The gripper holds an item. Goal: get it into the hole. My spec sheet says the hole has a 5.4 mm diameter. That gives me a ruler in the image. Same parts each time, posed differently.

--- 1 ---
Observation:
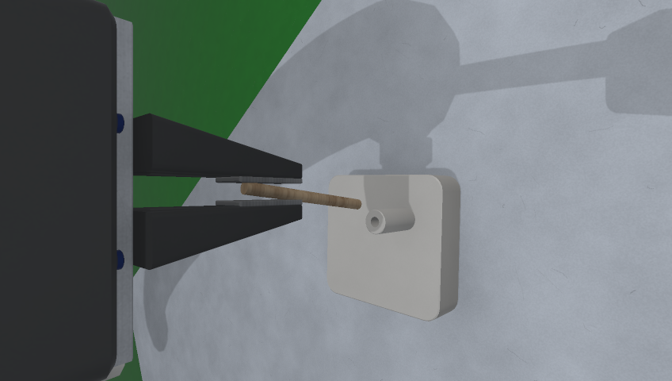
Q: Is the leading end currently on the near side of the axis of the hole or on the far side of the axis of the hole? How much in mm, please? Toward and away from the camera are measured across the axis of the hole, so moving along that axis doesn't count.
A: 0.7 mm to the far side
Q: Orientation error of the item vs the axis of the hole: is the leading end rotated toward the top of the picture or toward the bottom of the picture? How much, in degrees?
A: 7 degrees down
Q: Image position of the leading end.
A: (357, 204)
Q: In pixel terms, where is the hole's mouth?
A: (374, 222)
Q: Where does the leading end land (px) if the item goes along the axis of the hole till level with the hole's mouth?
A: (372, 203)

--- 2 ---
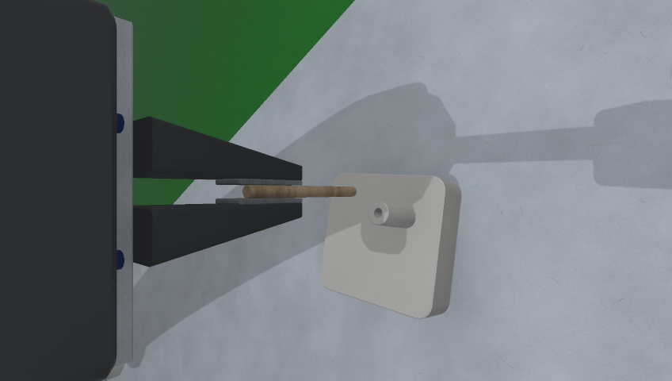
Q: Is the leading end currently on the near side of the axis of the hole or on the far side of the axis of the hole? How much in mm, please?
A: 4.8 mm to the far side
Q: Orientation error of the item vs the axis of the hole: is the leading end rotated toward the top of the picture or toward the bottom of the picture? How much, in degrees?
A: 7 degrees up
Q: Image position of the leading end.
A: (352, 191)
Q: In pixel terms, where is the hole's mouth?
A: (378, 213)
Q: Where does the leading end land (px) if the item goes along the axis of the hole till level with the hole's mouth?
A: (373, 196)

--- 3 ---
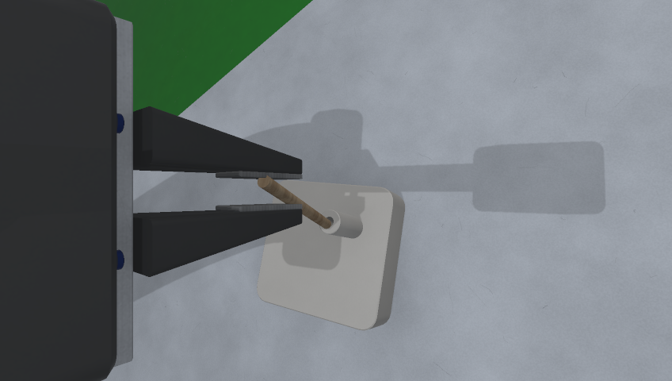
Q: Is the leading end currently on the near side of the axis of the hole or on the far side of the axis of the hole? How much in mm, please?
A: 0.7 mm to the far side
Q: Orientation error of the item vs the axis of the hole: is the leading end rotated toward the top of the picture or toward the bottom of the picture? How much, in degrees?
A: 9 degrees down
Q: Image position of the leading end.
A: (326, 224)
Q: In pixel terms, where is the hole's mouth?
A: (329, 221)
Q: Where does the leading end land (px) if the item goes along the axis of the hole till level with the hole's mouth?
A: (327, 224)

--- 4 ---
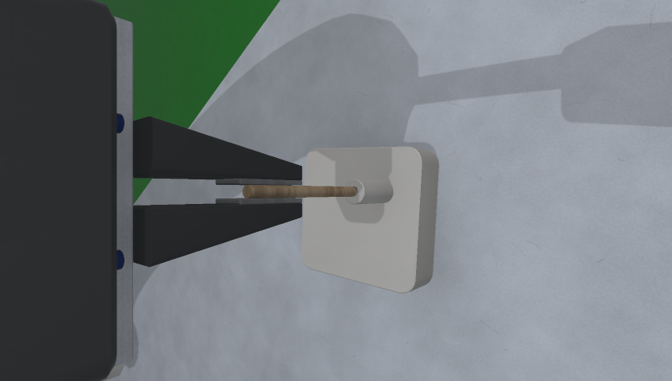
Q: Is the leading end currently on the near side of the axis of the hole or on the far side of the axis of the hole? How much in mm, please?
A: 0.0 mm
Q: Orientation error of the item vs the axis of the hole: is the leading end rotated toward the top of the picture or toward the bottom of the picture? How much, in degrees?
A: 0 degrees
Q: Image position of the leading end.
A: (352, 191)
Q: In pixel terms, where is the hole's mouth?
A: (353, 191)
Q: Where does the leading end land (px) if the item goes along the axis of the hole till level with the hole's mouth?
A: (353, 191)

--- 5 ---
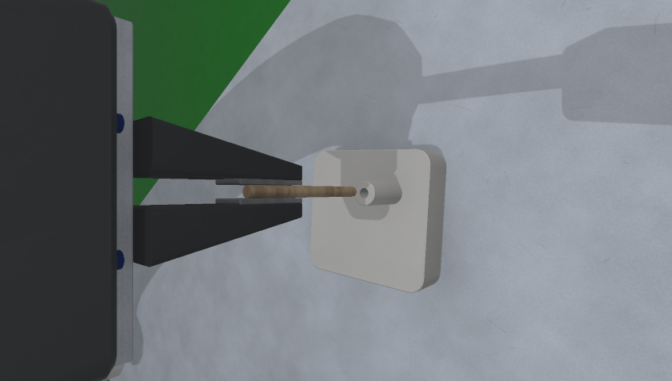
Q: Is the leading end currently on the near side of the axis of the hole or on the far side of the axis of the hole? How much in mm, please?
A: 1.5 mm to the far side
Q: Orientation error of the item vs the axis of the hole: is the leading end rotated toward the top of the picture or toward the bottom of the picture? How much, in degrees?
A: 0 degrees
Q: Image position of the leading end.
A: (352, 191)
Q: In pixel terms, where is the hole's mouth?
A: (364, 193)
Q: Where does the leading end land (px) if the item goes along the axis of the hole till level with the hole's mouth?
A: (361, 191)

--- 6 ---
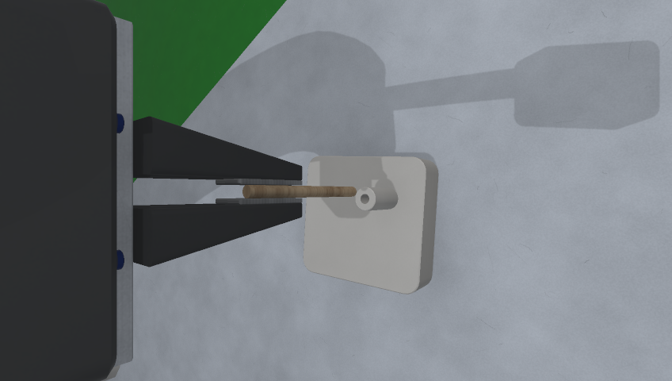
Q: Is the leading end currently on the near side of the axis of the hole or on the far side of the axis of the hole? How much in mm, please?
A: 0.9 mm to the near side
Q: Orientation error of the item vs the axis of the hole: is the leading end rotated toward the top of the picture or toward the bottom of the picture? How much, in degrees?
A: 0 degrees
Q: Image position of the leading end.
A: (352, 191)
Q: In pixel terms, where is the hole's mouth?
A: (364, 198)
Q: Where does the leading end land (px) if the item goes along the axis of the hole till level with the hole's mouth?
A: (366, 191)

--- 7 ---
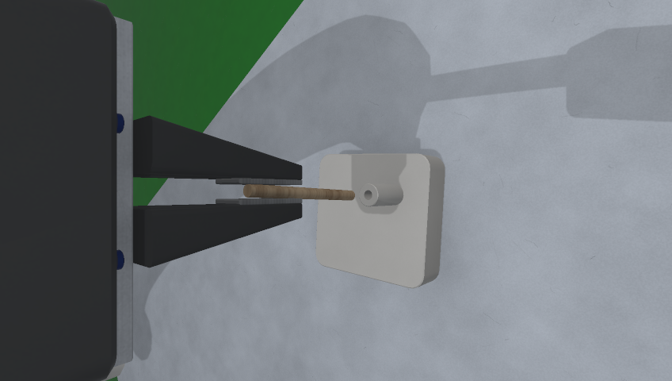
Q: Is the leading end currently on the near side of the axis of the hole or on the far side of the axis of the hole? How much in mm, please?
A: 3.6 mm to the near side
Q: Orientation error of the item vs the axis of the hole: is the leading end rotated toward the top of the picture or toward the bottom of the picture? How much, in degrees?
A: 2 degrees down
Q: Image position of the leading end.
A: (350, 195)
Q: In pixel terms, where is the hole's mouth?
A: (368, 195)
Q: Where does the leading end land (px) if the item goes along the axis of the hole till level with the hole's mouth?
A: (373, 195)

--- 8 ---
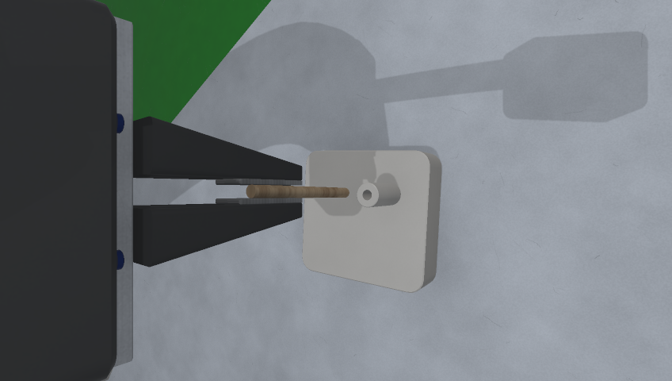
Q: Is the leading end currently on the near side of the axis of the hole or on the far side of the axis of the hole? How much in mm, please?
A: 8.7 mm to the far side
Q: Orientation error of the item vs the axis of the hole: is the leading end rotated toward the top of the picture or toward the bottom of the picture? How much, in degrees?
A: 1 degree down
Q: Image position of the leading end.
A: (345, 192)
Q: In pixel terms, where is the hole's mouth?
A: (367, 195)
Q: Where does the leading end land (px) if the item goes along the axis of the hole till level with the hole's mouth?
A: (352, 192)
